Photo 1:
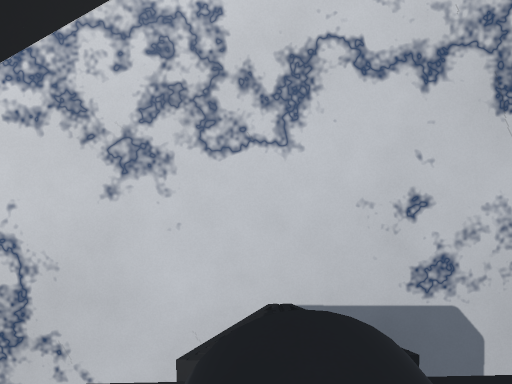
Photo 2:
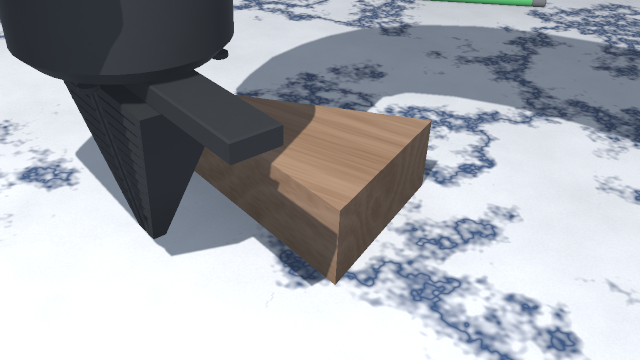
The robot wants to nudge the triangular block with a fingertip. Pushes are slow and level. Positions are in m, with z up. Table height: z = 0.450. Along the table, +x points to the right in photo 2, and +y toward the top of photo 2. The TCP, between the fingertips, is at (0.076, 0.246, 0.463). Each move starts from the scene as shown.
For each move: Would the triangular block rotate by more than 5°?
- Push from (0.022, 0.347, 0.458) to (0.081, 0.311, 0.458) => No.
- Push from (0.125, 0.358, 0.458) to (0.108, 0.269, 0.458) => Yes.
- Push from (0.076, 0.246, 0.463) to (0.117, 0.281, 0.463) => No.
